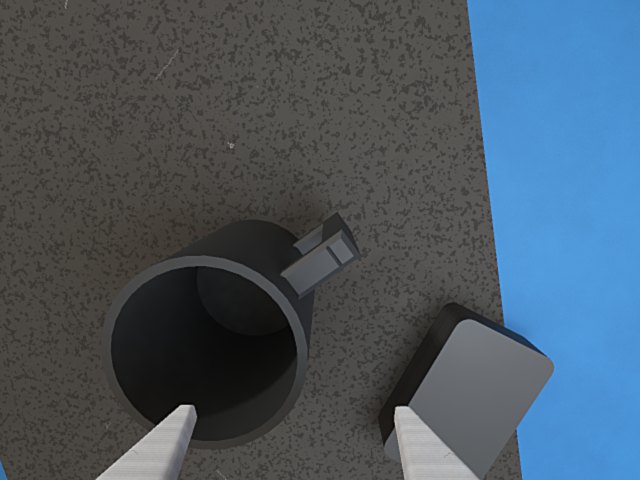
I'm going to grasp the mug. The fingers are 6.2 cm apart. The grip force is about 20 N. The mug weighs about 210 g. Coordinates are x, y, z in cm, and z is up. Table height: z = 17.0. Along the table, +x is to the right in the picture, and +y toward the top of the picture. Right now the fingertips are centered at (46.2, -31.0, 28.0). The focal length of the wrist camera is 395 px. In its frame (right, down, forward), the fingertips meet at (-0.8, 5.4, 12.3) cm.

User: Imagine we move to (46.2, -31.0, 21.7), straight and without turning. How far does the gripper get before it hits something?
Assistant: About 4.0 cm
